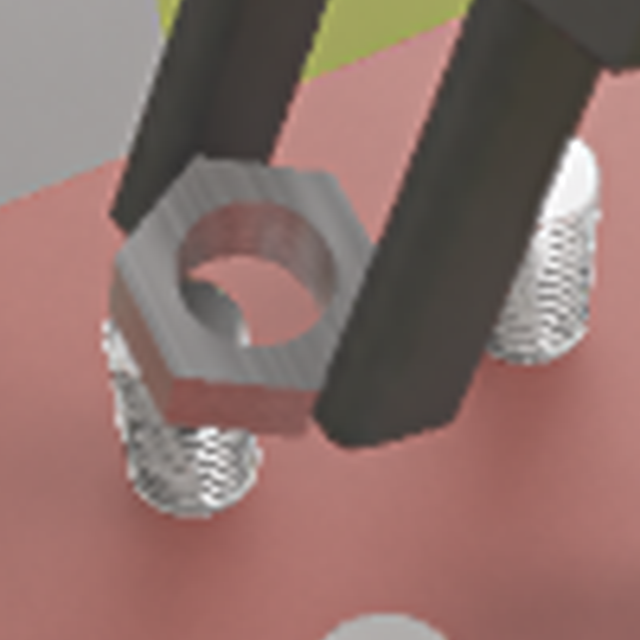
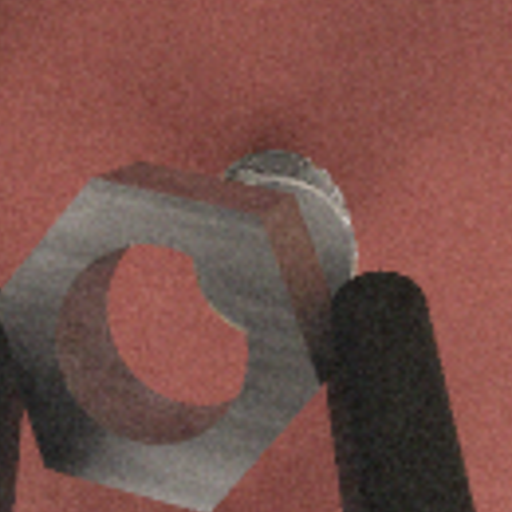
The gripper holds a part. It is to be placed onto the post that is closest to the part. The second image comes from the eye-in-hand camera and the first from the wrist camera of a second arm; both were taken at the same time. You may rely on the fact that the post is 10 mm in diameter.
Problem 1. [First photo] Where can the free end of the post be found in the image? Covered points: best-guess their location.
(175, 328)

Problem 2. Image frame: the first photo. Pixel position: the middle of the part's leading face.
(243, 326)

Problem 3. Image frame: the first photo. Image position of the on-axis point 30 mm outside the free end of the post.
(137, 45)

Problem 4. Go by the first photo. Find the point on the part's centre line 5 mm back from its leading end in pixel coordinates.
(250, 294)

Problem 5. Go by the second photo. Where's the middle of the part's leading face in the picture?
(194, 313)

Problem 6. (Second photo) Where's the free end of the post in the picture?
(274, 258)

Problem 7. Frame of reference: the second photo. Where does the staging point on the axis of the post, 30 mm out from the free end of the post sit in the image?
(274, 371)

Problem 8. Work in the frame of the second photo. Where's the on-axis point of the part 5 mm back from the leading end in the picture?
(169, 331)

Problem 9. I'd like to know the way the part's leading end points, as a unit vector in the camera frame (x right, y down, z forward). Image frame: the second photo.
[0.32, -0.04, 0.95]

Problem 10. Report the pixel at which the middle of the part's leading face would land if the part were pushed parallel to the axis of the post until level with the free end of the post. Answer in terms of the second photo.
(197, 303)

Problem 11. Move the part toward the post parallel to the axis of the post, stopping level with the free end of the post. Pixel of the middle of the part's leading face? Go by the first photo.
(245, 350)

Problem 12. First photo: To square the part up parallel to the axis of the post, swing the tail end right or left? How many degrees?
8° left

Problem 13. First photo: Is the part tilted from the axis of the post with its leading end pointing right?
No

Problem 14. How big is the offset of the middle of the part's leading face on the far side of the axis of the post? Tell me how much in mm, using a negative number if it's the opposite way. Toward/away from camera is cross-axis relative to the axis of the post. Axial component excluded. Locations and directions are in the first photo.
-3

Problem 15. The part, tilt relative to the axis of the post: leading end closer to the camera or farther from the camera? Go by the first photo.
Farther

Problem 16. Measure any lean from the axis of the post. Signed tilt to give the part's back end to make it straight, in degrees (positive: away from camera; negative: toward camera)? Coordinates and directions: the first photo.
+11°
